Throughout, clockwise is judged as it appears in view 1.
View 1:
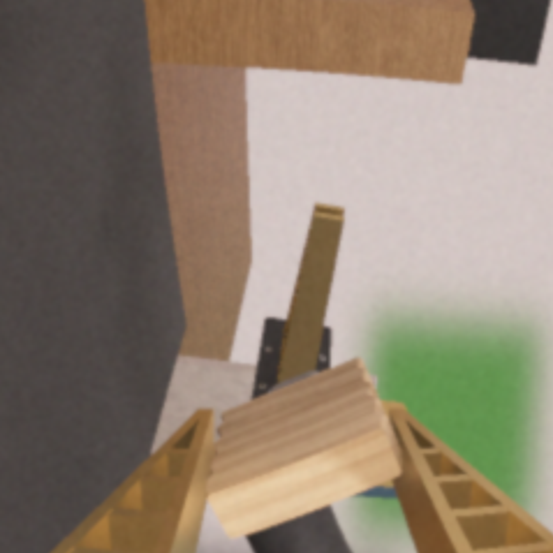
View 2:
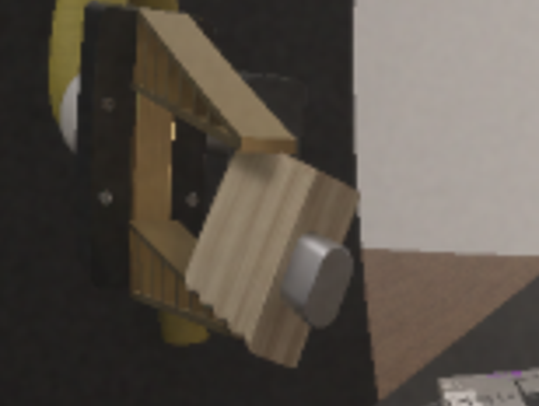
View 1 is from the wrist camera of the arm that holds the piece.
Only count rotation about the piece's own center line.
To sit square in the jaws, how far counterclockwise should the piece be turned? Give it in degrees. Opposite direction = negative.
-24
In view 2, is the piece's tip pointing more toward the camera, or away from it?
toward
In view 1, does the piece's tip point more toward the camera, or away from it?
away
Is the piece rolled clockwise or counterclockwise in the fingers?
counterclockwise
